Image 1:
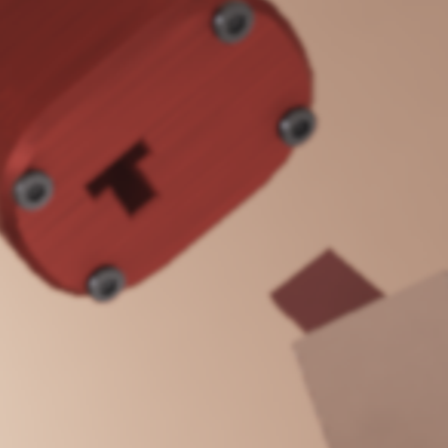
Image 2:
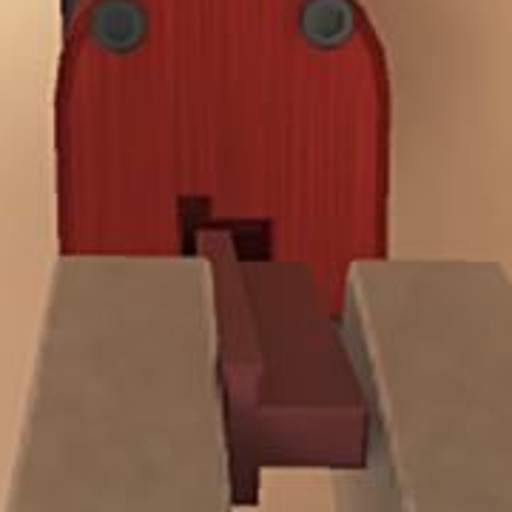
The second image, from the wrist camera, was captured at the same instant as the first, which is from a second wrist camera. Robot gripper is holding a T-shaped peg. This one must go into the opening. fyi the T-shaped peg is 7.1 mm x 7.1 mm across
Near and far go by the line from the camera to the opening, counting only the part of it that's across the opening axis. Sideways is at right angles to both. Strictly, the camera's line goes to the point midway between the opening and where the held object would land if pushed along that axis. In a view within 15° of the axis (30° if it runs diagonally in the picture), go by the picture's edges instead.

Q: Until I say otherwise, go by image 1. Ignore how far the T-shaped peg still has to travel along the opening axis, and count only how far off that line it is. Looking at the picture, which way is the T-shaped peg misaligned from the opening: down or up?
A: Up
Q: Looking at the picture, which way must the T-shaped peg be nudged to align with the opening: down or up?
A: Down
